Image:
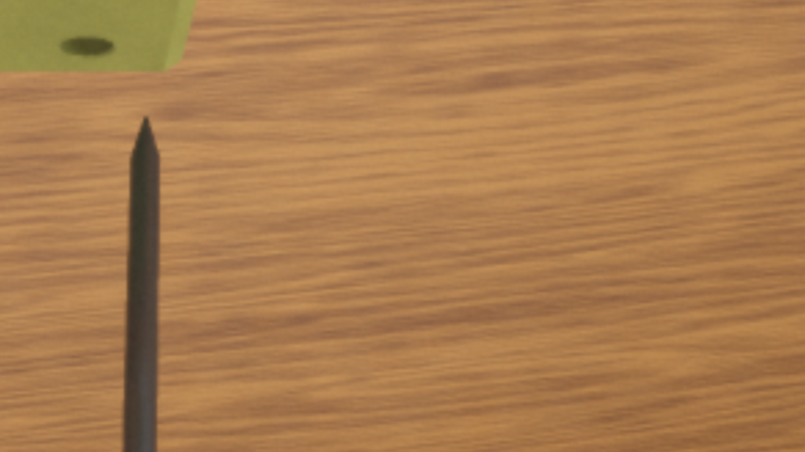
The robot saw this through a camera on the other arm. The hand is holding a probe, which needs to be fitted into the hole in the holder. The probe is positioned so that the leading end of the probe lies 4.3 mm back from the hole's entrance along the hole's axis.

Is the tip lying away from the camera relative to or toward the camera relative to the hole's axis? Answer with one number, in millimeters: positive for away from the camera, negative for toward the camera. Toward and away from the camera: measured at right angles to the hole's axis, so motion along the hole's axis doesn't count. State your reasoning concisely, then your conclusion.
Tip at (146, 117), hole at (85, 48)
Gap along the axis ≈ 4.3 mm
Pushed straight in, it lands at (143, 65)
Its miss has a component of 18.2 px away from the camera
Scale that way ≈ 4.76 px/mm
Offset = 18.2 / 4.76 = 3.8 mm
So: 3.8
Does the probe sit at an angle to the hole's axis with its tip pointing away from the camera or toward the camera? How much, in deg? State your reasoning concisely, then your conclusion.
If it were straight, the probe would be seen about 71° from end-on
It's seen about 60° from end-on
Its tail end leans 71 - 60 = 11° toward the camera, so its tip points away from the camera
So: away, 11°
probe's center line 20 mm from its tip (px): (141, 375)
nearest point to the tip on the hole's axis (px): (87, 102)
